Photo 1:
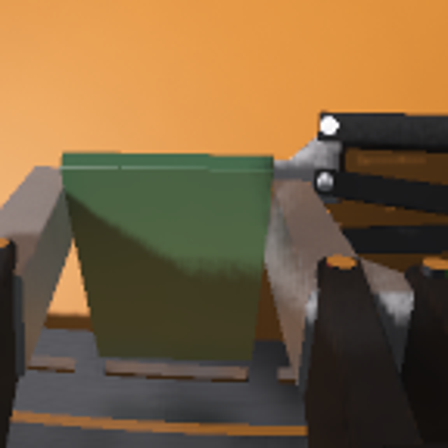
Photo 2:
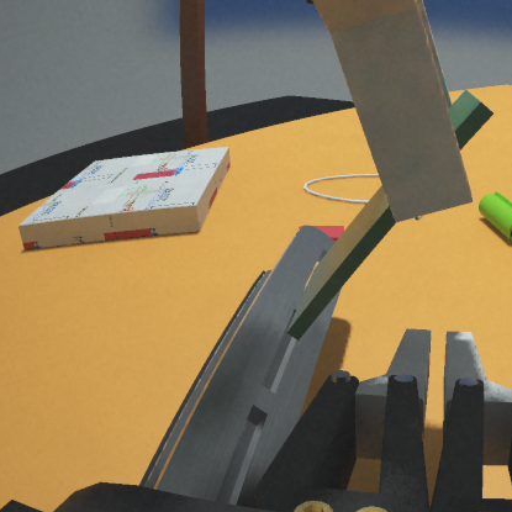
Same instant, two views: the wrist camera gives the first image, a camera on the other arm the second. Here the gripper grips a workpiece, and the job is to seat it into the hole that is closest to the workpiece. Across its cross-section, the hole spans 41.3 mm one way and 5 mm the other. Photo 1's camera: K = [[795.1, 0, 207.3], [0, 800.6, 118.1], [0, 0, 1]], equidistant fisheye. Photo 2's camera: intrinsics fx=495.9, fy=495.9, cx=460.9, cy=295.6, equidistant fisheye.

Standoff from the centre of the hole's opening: 18.5 mm
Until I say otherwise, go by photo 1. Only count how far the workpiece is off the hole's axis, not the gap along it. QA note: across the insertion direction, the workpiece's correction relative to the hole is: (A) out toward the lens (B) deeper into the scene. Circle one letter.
B
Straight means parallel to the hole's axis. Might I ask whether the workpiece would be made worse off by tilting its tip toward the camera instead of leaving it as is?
No
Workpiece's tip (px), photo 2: (306, 301)
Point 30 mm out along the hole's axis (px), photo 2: (339, 287)
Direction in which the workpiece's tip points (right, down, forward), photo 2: [-0.66, 0.68, 0.31]
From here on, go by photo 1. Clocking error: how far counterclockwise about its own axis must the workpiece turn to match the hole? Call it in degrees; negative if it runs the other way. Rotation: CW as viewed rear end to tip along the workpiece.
0
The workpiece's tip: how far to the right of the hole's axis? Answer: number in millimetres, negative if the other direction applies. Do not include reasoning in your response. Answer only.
-0.9
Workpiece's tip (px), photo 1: (175, 353)
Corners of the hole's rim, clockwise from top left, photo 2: (294, 308), (305, 316), (275, 393), (261, 384)
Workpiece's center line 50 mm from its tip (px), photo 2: (411, 174)
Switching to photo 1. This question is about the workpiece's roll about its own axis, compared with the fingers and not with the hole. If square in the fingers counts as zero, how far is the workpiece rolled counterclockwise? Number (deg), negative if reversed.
0
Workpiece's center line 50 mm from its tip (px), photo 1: (170, 243)
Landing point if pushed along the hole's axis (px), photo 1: (172, 385)
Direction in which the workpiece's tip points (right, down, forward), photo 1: [-0.01, 0.70, 0.71]
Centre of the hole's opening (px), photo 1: (177, 372)
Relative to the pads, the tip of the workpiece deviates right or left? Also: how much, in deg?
Right, 3 degrees
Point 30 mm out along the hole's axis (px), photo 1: (181, 316)
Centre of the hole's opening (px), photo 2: (285, 347)
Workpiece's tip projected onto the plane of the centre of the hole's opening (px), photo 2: (275, 337)
